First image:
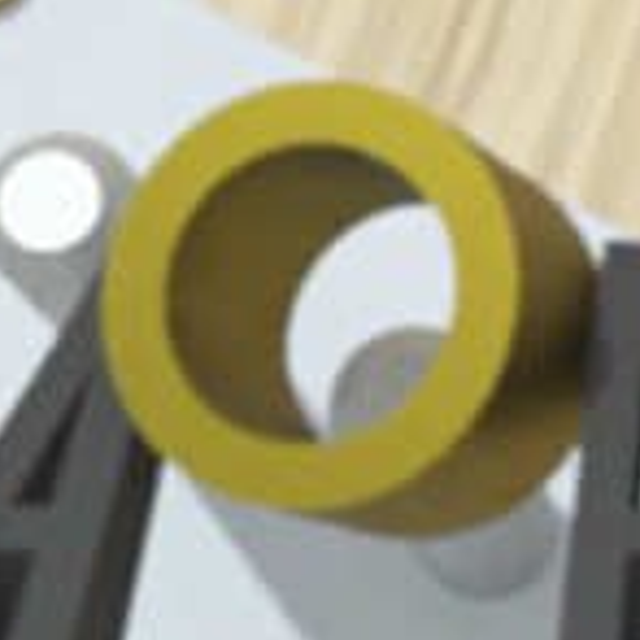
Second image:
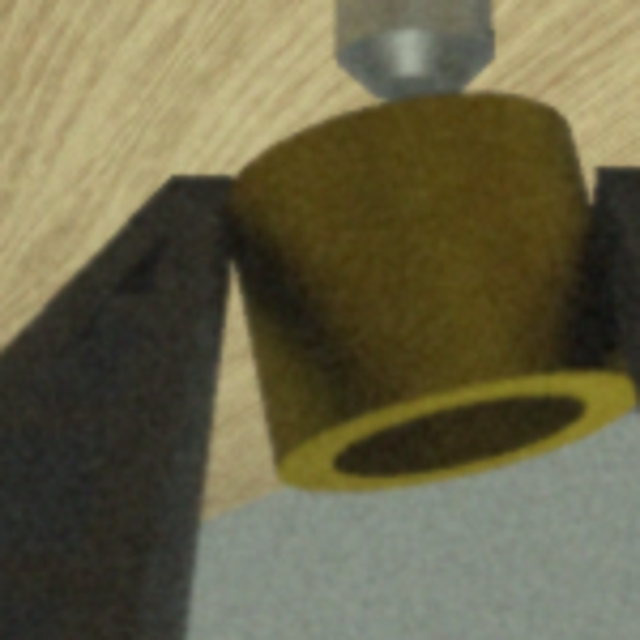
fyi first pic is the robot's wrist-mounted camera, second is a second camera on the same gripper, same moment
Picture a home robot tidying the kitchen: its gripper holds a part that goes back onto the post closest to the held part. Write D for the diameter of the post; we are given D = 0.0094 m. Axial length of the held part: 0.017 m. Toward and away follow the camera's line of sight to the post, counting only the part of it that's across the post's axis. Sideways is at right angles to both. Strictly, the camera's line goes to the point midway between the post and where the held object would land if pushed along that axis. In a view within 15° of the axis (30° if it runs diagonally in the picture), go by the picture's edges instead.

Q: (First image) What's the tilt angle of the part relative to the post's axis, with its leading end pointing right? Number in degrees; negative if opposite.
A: 12
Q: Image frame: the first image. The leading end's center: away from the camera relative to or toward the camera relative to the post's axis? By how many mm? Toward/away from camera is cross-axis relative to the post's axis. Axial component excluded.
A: away, 1.2 mm
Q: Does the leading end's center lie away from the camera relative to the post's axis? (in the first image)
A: yes
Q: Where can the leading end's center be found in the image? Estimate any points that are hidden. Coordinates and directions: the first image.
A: (420, 343)
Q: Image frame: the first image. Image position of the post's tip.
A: (408, 399)
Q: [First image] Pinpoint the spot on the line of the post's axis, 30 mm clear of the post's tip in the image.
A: (313, 245)
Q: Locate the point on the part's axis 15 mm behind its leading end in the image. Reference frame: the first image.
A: (318, 297)
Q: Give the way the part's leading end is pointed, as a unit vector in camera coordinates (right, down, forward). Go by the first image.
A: [0.21, 0.15, 0.97]
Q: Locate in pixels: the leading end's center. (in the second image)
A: (397, 169)
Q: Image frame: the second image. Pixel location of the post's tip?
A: (416, 89)
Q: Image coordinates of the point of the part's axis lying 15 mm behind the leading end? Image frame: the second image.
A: (453, 411)
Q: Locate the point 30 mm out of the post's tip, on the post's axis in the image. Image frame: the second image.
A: (428, 608)
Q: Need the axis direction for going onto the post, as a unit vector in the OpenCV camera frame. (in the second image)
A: [-0.01, -0.94, 0.34]
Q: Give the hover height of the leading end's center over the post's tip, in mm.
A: 4.2 mm
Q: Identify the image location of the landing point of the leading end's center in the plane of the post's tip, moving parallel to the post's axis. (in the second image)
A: (395, 101)
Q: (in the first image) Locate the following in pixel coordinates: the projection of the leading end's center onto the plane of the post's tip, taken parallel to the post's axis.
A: (431, 362)
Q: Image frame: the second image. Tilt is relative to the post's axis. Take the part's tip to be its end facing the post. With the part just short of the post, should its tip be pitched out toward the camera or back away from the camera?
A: Out toward the camera
